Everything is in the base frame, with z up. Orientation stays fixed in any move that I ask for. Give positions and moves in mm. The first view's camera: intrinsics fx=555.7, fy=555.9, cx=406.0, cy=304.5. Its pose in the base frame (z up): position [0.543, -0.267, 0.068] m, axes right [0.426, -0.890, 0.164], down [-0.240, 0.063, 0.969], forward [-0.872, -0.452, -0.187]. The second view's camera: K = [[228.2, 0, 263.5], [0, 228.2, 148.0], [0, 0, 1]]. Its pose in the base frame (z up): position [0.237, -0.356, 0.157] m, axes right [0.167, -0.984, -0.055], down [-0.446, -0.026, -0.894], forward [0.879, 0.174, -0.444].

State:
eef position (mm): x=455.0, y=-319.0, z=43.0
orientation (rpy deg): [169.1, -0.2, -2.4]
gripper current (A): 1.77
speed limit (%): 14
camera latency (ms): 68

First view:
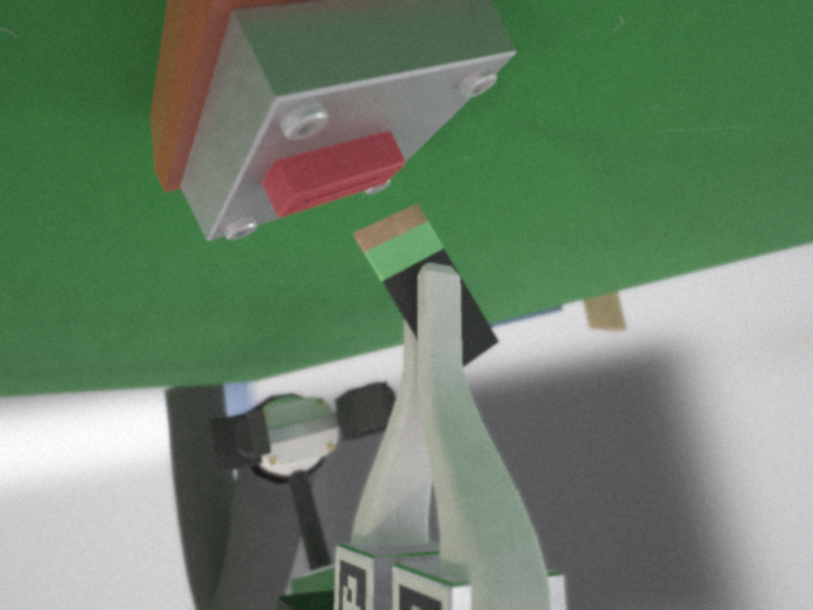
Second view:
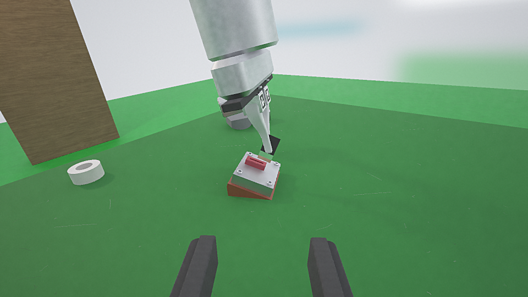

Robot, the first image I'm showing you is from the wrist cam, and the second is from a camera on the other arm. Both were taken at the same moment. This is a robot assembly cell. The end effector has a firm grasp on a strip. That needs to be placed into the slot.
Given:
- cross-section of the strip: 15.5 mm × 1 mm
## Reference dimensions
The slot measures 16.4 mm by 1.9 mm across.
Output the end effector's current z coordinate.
43.0
